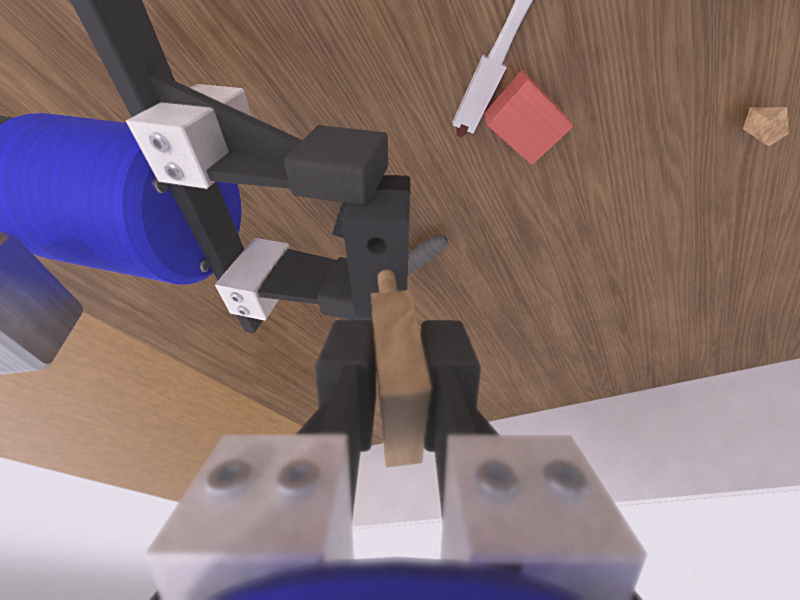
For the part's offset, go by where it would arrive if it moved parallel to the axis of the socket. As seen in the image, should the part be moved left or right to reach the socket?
Left
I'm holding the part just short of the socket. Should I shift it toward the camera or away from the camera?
I should shift it toward the camera.
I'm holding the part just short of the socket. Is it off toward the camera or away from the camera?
It's off away from the camera.
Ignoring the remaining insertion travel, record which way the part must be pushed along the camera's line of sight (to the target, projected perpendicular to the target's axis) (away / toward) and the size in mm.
Toward, 6 mm
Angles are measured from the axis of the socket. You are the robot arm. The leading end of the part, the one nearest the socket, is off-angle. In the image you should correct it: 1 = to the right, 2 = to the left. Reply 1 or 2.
1
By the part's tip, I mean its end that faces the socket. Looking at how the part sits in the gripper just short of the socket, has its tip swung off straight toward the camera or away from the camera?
Its tip has swung 5° away from the camera.
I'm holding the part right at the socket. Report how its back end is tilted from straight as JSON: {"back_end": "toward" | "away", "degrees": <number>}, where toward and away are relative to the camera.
{"back_end": "toward", "degrees": 5}
